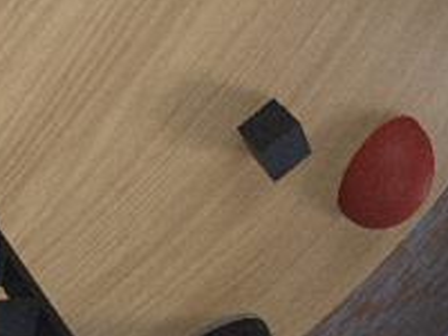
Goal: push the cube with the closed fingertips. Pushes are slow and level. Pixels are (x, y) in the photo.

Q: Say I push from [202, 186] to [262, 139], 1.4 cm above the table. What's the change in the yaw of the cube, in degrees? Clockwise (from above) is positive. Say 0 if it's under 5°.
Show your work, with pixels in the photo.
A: In the photo, it goes mostly right.
The center of mass is at [274, 140]. Projected to the push's height, it's at [277, 143].
The push's line passes above the center of mass.
Pushing right, above the center of mass, turns it clockwise.
Answer: 42
